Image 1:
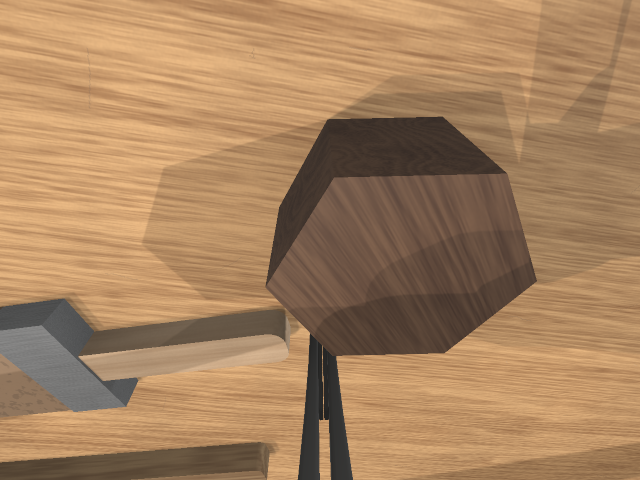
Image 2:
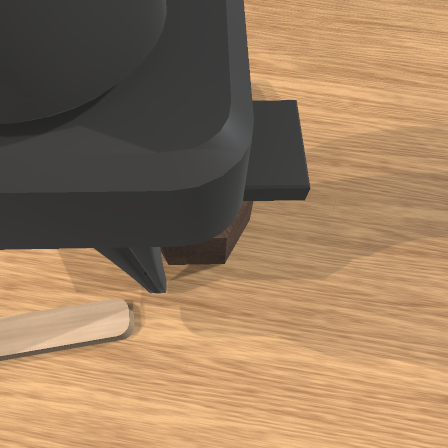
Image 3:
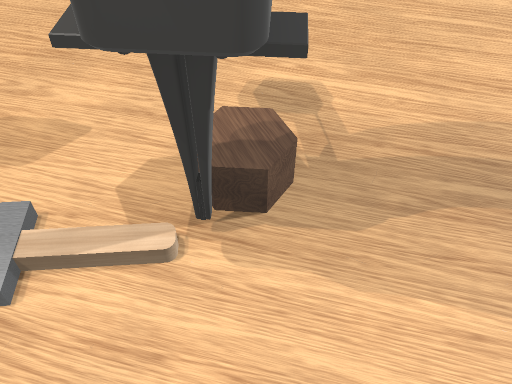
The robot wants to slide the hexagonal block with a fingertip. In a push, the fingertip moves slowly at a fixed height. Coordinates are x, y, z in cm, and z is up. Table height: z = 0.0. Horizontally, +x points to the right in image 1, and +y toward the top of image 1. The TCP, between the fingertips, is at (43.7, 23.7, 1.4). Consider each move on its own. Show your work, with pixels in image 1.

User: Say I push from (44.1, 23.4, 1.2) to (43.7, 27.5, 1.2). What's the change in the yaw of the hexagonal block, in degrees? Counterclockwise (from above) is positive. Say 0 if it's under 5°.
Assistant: Center of mass: (386, 238)
Path: (332, 330) to (321, 243)
Looking along the push, its line passes 1.8 cm left of the center of mass.
Pushing on the left turns it clockwise.
Answer: -26

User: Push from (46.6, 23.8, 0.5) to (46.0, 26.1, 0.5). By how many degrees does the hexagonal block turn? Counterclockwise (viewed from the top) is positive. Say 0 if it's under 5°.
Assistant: Center of mass: (386, 238)
Path: (398, 306) to (388, 260)
The line of the push goes through the center of mass.
That leaves almost no lever to turn it.
Answer: 0
